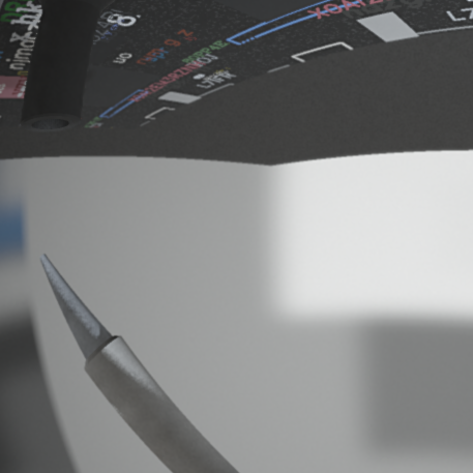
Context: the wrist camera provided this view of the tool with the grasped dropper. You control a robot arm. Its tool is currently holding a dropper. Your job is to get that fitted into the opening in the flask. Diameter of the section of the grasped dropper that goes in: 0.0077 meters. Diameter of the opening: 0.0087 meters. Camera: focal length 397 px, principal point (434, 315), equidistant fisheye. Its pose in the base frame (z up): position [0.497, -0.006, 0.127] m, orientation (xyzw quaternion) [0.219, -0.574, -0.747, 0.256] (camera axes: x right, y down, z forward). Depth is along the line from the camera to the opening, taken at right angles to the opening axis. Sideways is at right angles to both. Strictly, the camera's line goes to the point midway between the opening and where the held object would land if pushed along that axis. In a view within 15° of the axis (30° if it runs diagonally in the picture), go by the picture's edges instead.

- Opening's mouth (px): (50, 124)
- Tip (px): (42, 256)
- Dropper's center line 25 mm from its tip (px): (104, 355)
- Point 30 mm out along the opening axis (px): (50, 275)
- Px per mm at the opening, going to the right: 4.4
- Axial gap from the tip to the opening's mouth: 26.1 mm
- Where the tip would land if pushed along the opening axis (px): (43, 127)
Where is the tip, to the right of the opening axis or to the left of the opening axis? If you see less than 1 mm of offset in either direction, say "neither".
Left
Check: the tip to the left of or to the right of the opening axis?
Left
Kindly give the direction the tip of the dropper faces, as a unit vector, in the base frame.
[0.51, 0.26, -0.82]
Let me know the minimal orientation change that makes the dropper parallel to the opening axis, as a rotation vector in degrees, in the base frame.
[-16, 31, 0]
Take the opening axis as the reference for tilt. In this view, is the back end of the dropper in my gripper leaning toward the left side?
No
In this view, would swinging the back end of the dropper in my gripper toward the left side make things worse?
No
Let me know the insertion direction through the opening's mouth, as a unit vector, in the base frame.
[0.00, 0.00, -1.00]
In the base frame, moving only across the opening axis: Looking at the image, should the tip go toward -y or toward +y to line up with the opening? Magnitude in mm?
1.7 mm -y
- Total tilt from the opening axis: 34.6°
